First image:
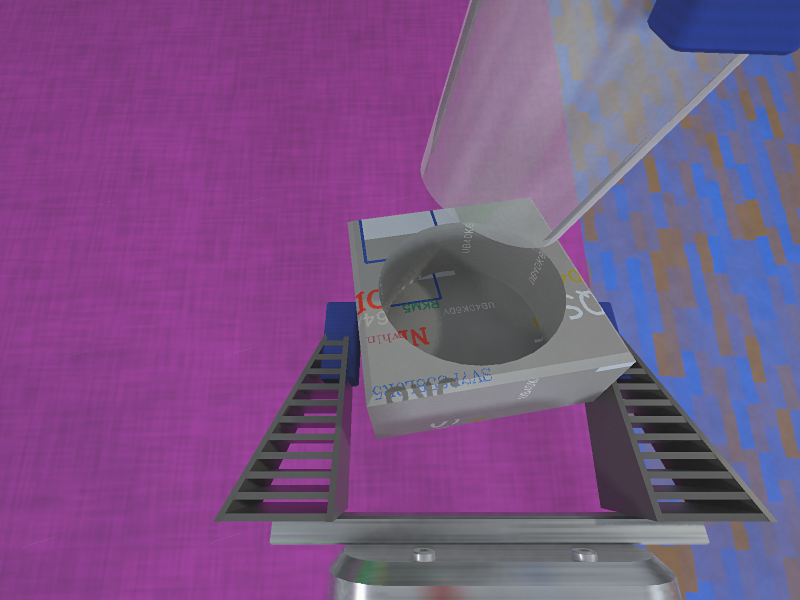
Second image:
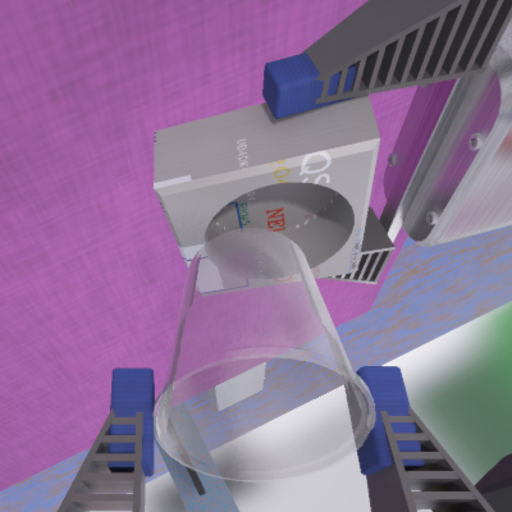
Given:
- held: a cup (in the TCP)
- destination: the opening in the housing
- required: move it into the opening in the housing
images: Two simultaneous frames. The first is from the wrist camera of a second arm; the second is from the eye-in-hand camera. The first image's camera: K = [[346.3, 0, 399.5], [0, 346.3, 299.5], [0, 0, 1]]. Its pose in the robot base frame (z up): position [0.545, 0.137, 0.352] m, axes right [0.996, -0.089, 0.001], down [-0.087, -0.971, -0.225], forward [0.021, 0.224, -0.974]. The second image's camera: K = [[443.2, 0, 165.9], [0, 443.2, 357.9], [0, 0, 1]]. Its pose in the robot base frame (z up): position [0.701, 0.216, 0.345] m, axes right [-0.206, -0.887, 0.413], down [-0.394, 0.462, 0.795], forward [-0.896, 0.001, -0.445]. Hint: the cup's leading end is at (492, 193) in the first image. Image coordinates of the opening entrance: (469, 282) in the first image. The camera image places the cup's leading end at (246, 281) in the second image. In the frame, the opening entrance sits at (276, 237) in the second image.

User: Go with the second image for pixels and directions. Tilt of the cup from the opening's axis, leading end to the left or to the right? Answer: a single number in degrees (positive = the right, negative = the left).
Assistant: -1

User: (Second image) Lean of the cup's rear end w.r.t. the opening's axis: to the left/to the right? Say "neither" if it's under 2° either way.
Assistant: neither

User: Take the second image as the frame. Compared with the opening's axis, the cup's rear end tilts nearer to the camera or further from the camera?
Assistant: nearer

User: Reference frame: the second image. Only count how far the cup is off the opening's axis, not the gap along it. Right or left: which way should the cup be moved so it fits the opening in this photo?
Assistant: right

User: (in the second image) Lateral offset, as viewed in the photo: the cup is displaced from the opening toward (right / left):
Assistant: Left

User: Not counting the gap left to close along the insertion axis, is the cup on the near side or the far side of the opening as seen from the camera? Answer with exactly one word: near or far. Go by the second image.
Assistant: near

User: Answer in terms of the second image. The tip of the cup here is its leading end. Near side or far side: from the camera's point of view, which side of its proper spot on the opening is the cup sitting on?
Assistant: Near side

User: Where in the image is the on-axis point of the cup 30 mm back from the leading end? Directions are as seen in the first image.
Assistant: (570, 65)

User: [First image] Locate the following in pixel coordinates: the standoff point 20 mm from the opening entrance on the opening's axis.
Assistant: (480, 228)

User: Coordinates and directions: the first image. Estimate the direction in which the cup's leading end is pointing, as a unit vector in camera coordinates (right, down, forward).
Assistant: [-0.31, 0.61, 0.73]

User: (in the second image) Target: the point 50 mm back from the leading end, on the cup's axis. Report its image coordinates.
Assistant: (256, 400)

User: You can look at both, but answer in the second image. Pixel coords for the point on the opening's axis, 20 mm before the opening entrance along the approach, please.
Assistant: (282, 285)

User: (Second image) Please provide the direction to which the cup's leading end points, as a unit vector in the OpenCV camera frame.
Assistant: [0.07, -0.72, 0.69]

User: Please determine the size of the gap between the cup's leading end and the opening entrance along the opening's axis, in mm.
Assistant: 21 mm

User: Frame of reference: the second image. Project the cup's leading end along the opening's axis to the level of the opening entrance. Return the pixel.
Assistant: (241, 231)

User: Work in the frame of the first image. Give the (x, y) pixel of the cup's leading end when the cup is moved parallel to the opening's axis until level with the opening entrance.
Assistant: (480, 251)
